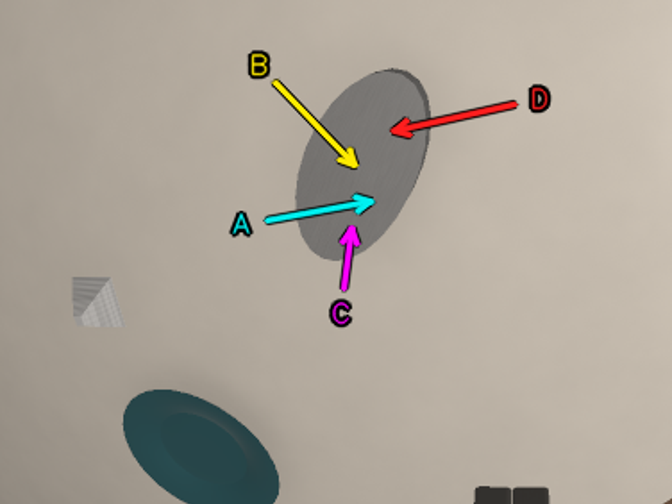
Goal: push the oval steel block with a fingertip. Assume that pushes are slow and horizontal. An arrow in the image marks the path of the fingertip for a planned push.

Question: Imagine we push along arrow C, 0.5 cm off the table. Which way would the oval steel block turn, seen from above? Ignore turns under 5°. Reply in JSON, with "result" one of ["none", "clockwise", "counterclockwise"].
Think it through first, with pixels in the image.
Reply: The push goes from [344, 288] to [351, 228].
In the image, it goes mostly up.
The center of mass is at [360, 167].
The push's line passes through the center of mass.
Pushing up, through the center of mass, slides it with almost no turn.
Answer: {"result": "none"}
